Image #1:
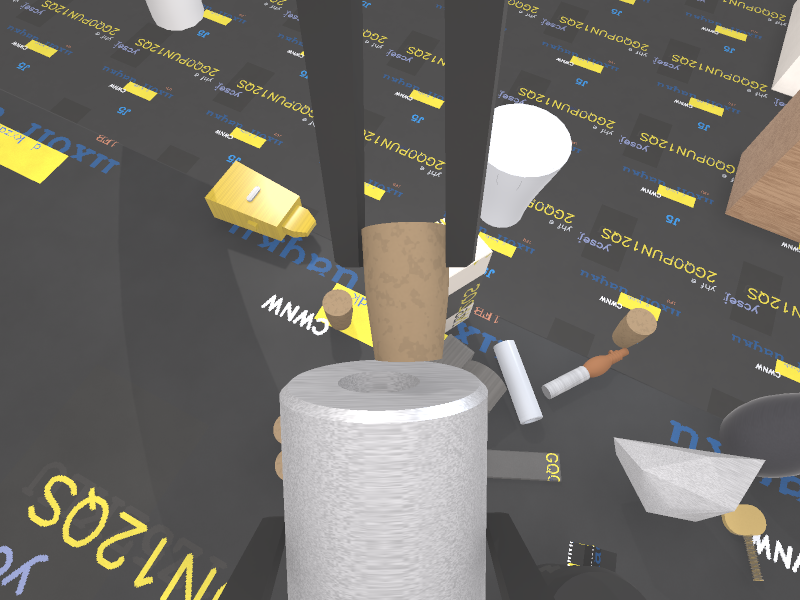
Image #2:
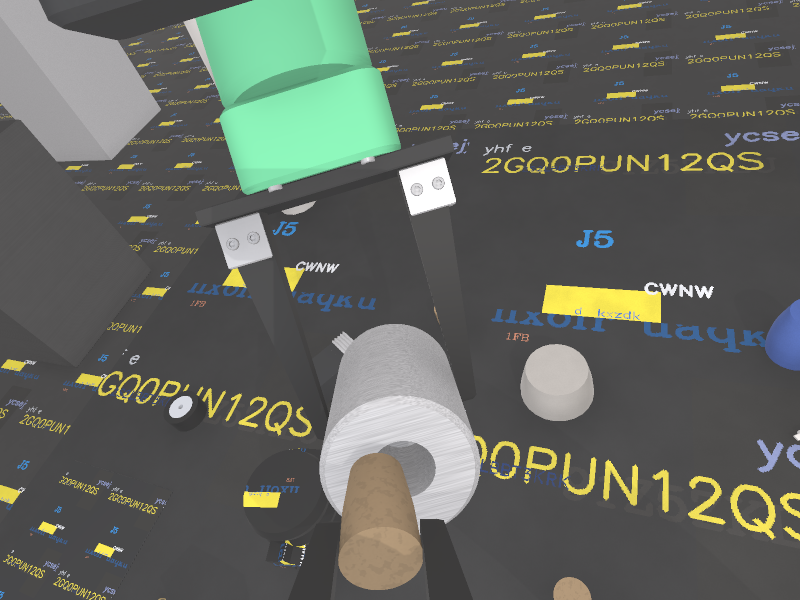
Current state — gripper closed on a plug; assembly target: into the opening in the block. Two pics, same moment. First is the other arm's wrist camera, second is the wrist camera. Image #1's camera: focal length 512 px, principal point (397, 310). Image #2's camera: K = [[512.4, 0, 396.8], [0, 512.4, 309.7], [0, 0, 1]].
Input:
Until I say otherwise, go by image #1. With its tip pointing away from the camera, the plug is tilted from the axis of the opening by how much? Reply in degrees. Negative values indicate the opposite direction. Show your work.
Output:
If it were straight, the plug would be seen about 77° from end-on
It's seen about 85° from end-on
Its rear end leans 85 - 77 = 8° further from the camera, so its tip points nearer to the camera
Final answer: -8
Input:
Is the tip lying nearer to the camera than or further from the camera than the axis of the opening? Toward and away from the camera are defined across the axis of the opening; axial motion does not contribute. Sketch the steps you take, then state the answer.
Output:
Image #1: tip at (408, 358), opening at (379, 381)
Image #2: tip at (376, 474), opening at (403, 469)
Let g be the gap along the axis, d the offset away from image #1's camera, and s the offset to the right in image #1
s ≈ 7.4 mm
In image #1 it looks 5.3 mm out along the axis: 0.97 g + 0.26 d - 0.01 s = 5.3
In image #2 it looks 0.8 mm out along the axis: 0.55 g + 0.82 d + 0.17 s = 0.8
Solving: g = 6.9 mm, d = -5.2 mm
Final answer: Nearer
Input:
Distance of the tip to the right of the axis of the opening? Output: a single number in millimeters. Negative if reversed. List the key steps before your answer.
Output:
Tip at (408, 358), opening at (379, 381)
Gap along the axis ≈ 7.0 mm
Pushed straight in, it lands at (408, 386)
Its miss has a component of 29.8 px to the right
Scale that way ≈ 4.03 px/mm
Offset = 29.8 / 4.03 = 7.4 mm
Final answer: 7.4
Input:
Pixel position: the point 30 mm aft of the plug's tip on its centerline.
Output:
(405, 234)
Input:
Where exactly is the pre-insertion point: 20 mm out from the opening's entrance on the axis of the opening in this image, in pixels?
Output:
(377, 302)
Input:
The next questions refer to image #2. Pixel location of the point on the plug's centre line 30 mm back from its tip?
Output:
(380, 555)
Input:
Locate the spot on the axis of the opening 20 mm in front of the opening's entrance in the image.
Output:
(406, 510)
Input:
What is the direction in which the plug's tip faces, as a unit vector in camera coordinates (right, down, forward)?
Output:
[-0.08, -0.38, 0.92]
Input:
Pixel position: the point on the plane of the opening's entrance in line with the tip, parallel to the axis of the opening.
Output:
(376, 461)
